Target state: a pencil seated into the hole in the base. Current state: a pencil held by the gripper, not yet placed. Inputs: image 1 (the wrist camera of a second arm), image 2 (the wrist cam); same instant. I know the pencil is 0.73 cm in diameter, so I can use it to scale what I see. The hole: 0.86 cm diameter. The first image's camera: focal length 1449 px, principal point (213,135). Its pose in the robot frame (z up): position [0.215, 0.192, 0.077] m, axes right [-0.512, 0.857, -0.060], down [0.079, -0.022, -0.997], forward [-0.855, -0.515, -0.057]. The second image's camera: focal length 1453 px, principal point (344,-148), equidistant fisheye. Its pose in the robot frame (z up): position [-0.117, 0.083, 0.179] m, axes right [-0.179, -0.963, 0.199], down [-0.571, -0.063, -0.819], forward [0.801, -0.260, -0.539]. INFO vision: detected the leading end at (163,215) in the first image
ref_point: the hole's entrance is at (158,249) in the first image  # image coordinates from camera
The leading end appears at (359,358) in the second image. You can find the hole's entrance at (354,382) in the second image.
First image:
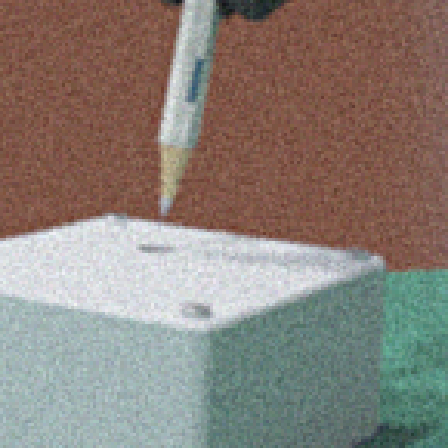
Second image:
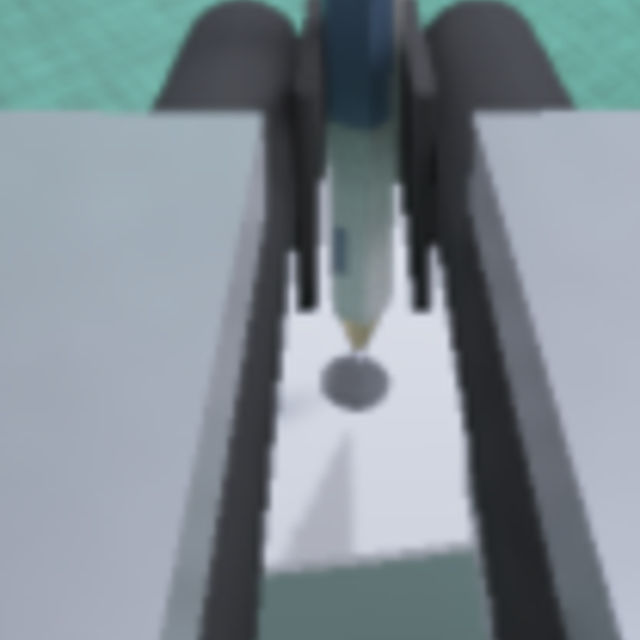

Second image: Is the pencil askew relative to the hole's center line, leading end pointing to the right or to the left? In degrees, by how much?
Right, 4 deg

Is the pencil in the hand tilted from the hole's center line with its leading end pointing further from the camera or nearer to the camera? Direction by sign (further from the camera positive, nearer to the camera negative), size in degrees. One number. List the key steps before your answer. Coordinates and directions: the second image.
If it were straight, the pencil would be seen about 36° from end-on
It's seen about 28° from end-on
Its tail end leans 36 - 28 = 8° nearer to the camera, so its leading end points further from the camera
Answer: 8

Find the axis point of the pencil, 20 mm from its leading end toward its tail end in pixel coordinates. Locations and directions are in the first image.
(183,115)

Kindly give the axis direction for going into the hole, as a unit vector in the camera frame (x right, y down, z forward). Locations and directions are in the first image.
[-0.04, 0.99, 0.12]

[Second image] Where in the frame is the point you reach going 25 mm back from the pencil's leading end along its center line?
(360,242)

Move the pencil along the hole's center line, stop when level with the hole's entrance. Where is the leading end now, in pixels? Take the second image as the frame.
(354,390)

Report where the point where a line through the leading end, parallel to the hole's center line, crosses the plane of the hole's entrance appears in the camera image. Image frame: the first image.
(162,248)

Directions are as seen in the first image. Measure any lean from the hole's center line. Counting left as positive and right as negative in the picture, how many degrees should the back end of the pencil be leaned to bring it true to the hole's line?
9°

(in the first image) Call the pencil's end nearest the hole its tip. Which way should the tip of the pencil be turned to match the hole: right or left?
Right
